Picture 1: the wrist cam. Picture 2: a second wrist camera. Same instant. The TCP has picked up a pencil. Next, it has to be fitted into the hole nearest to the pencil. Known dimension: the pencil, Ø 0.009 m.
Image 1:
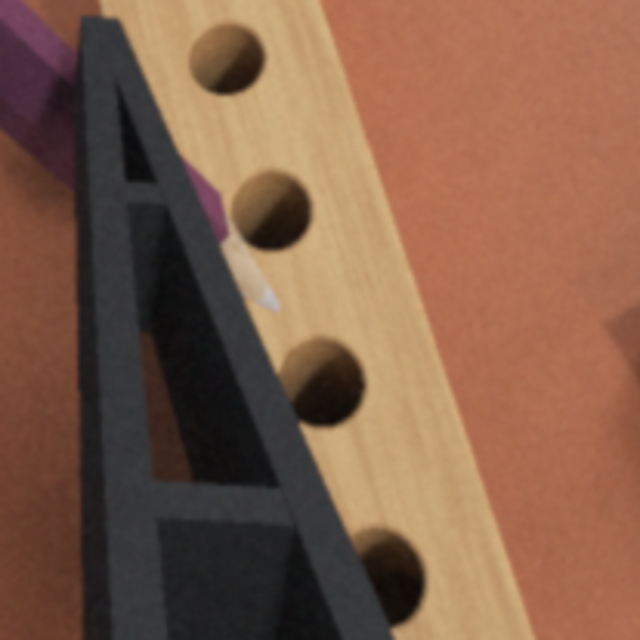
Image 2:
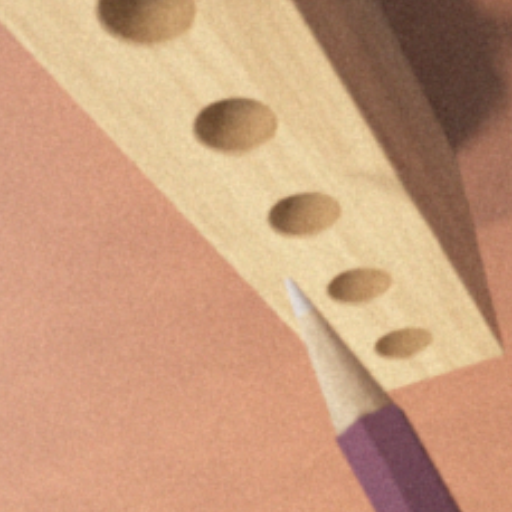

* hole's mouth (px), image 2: (237, 127)
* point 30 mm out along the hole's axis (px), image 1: (290, 317)
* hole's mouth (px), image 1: (320, 382)
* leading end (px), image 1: (276, 307)
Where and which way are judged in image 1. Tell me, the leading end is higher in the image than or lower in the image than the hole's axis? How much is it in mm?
higher, 4 mm
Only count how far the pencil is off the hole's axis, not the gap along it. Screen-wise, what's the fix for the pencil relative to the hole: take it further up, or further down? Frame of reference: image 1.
Take it further down on the screen.
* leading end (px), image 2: (288, 279)
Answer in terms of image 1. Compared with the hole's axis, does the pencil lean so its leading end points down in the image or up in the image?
down
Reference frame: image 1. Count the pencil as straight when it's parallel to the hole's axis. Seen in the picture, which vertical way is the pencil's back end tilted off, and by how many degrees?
Up, 9°
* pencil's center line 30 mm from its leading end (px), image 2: (411, 498)
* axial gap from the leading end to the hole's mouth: 20 mm
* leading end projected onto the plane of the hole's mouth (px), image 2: (263, 142)
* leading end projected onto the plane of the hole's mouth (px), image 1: (297, 351)
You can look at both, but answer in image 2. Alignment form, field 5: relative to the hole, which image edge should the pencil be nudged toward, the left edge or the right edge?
Left edge
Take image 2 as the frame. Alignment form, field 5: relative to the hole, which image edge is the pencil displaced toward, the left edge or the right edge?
Right edge
